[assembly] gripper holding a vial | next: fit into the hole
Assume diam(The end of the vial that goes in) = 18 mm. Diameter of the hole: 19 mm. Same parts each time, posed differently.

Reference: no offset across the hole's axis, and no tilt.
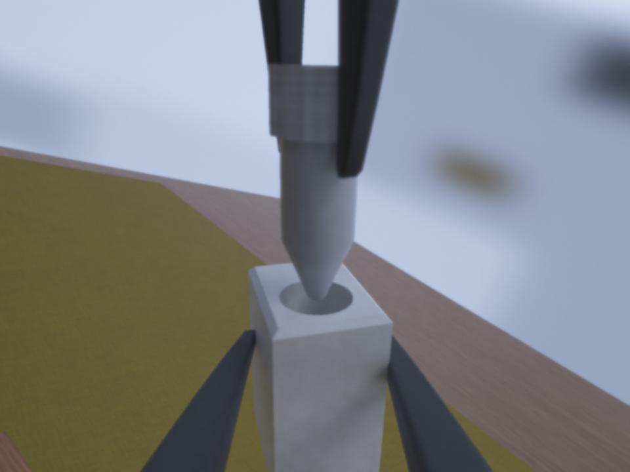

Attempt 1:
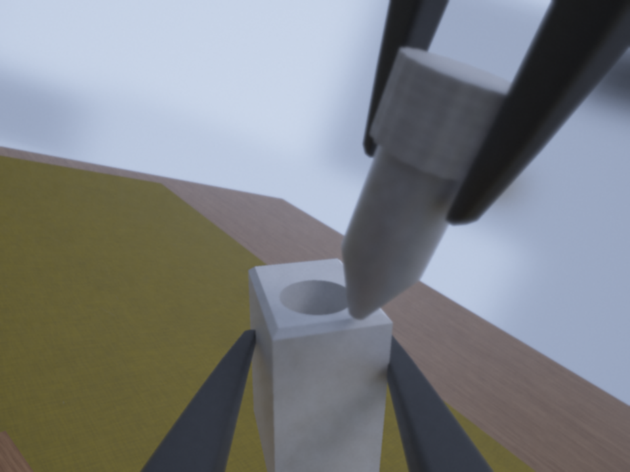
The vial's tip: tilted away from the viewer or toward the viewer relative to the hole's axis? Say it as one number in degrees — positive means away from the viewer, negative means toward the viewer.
11

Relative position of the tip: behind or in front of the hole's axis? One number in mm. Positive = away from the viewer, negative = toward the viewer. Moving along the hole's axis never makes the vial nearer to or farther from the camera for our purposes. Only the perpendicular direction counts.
-11.7
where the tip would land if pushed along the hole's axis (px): x=356, y=322

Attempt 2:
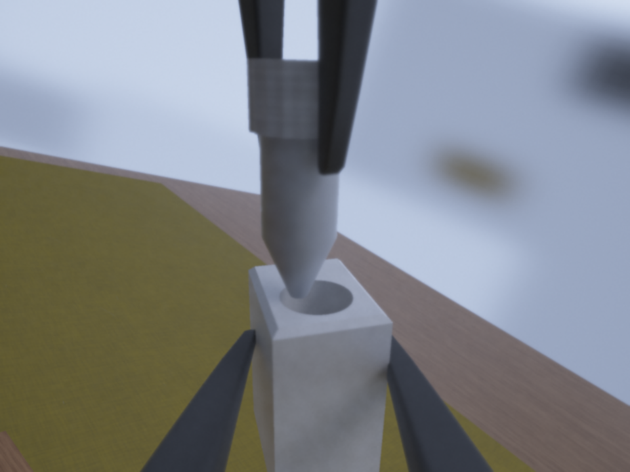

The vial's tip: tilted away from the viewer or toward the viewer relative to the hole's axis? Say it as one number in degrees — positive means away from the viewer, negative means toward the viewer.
1

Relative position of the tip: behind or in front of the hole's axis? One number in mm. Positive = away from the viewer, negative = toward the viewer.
-1.2
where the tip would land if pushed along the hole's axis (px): x=298, y=298

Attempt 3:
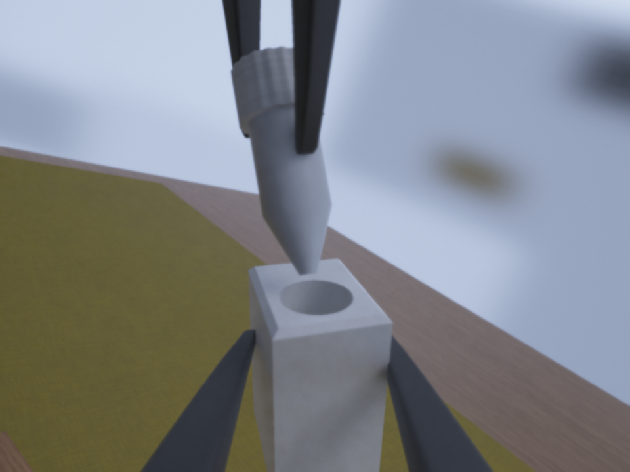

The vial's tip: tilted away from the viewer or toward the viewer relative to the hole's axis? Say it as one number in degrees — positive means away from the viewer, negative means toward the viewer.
-27

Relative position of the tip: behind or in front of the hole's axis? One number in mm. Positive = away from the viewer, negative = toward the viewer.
0.6
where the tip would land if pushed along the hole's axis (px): x=307, y=295

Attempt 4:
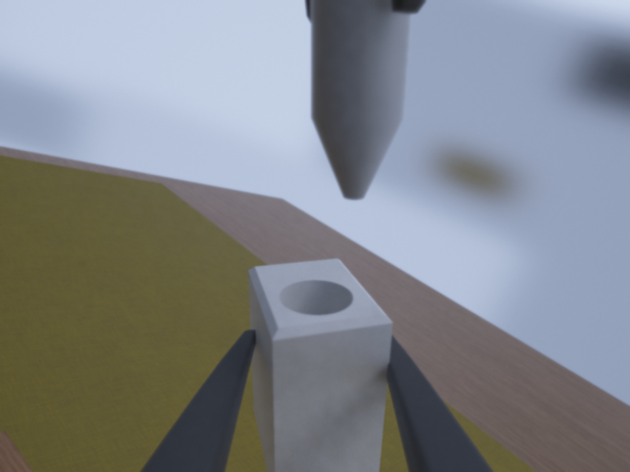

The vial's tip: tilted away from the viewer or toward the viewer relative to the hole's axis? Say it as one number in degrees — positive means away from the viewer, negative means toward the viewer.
2

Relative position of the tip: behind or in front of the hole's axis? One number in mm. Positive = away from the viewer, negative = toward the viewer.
-10.3
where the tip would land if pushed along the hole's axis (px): x=347, y=318
